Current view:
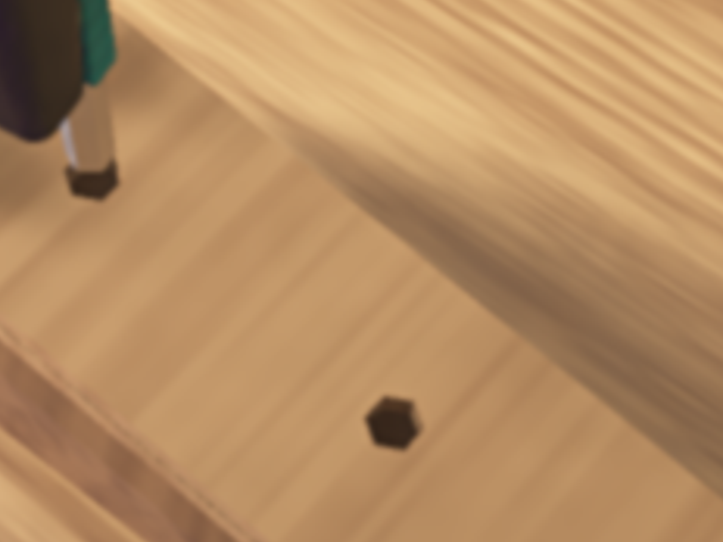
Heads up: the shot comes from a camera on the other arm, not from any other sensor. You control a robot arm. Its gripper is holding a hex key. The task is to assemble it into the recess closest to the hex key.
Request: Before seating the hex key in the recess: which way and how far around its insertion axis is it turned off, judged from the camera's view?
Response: counterclockwise 11°

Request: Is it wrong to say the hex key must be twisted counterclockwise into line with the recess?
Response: Yes

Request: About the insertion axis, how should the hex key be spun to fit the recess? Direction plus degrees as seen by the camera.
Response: CW 11°

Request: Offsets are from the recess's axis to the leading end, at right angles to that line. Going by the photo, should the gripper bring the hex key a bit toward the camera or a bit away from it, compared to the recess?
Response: A bit away from the camera, 2 mm.

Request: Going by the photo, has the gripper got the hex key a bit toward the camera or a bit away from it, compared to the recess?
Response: A bit toward the camera, 2 mm.
